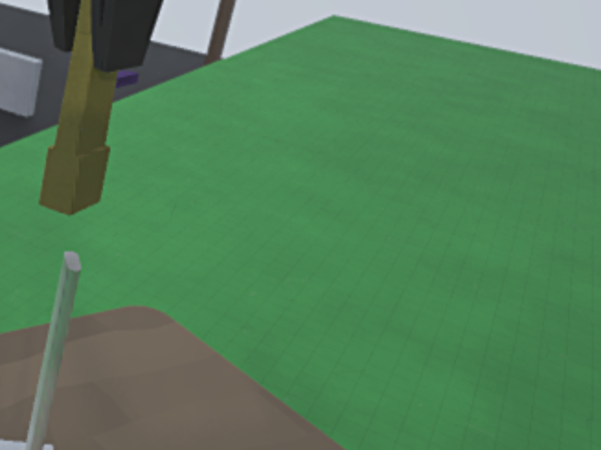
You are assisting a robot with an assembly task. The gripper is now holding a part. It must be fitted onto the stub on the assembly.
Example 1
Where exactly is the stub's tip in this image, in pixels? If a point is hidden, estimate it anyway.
[72, 260]
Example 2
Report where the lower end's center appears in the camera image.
[69, 204]
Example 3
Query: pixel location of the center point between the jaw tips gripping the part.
[96, 55]
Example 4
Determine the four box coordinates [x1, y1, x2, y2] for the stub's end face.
[64, 251, 81, 270]
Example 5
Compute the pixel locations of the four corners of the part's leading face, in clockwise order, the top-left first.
[37, 205], [68, 191], [100, 202], [70, 217]
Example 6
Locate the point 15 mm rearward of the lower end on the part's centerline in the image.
[85, 118]
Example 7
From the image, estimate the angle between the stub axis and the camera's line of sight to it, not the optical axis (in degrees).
63
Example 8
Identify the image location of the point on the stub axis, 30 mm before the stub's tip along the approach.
[109, 82]
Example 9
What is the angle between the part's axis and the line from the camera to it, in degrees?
70
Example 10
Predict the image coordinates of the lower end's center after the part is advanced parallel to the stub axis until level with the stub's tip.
[63, 236]
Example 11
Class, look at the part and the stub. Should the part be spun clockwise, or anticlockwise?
anticlockwise
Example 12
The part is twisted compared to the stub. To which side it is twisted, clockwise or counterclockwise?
Clockwise
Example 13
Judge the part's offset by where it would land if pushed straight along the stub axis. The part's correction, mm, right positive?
2.3 mm
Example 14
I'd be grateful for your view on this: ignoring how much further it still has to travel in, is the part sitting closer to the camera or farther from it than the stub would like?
farther
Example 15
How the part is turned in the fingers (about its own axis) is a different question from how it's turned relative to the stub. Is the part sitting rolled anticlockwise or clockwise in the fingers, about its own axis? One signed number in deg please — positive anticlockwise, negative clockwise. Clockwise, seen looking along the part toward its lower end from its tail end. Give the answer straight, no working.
27
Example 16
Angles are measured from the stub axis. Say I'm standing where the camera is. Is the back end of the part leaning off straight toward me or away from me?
Away
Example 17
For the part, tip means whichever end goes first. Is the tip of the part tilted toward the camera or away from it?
toward
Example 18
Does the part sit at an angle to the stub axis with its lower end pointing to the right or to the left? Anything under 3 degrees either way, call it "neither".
neither
